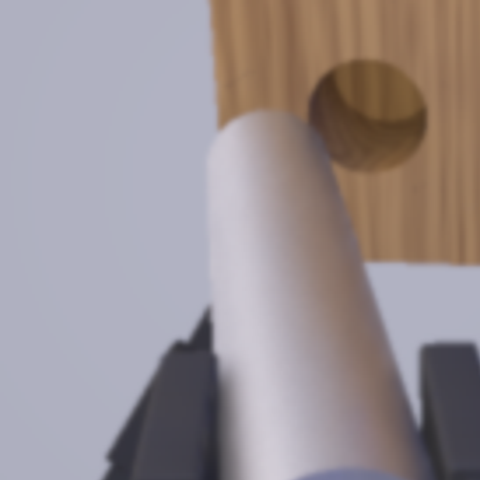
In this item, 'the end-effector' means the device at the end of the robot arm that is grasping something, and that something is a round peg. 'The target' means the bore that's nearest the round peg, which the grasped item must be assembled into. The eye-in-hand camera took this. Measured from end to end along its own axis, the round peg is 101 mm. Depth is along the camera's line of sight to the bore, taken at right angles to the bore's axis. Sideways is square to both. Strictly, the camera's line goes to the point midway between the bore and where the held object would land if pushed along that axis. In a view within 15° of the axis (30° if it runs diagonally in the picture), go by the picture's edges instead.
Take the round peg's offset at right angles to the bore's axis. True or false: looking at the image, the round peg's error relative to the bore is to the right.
False
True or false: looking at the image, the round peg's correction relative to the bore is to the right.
True
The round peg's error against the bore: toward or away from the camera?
Away
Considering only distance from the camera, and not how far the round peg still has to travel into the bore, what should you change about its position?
Move it closer to the camera
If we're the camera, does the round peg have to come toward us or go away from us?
toward us
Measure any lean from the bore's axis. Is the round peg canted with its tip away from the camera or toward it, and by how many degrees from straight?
Tip away from the camera, 8°
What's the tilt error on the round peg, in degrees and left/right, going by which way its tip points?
13° left
